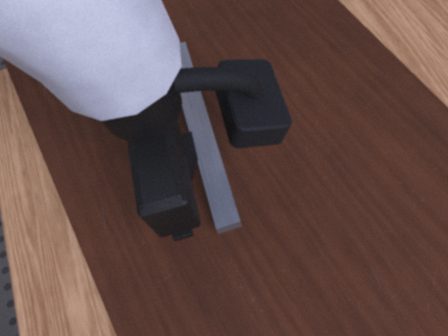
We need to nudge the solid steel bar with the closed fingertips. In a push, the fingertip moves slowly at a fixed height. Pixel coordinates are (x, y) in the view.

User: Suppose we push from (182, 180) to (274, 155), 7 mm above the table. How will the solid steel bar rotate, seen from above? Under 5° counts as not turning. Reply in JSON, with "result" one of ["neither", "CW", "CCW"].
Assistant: {"result": "CCW"}
